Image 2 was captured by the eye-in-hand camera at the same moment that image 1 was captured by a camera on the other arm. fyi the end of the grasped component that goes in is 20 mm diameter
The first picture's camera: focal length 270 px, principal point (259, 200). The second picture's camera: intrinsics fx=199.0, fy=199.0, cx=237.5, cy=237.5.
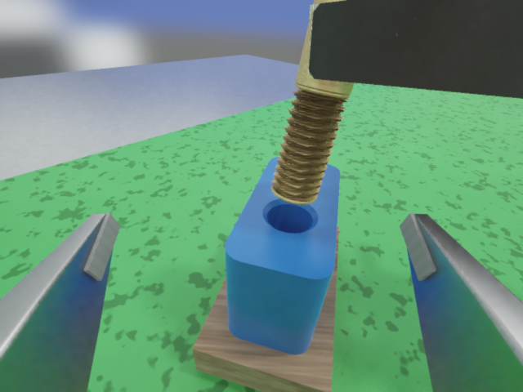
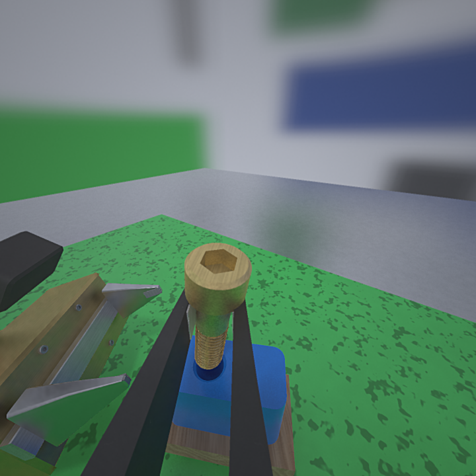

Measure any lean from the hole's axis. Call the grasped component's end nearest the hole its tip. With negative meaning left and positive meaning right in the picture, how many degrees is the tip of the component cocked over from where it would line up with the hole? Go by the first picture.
-6°

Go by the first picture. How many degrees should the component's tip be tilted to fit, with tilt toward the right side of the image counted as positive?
6°

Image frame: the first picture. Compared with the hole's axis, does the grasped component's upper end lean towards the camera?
No

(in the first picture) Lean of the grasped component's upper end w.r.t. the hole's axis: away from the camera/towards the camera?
Away
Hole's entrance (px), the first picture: (290, 214)
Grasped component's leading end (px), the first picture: (293, 193)
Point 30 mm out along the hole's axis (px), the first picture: (299, 152)
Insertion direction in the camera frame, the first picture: [-0.05, 0.81, 0.58]
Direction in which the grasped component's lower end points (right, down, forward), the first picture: [-0.18, 0.86, 0.47]
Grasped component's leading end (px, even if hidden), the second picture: (208, 354)
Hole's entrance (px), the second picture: (209, 363)
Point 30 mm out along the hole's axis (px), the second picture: (206, 337)
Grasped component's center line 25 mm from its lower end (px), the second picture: (210, 335)
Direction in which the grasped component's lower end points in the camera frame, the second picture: [-0.14, 0.81, 0.56]
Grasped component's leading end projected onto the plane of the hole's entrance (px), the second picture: (209, 363)
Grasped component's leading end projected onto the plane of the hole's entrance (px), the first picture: (290, 214)

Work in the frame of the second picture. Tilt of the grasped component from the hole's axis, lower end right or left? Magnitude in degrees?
6° left
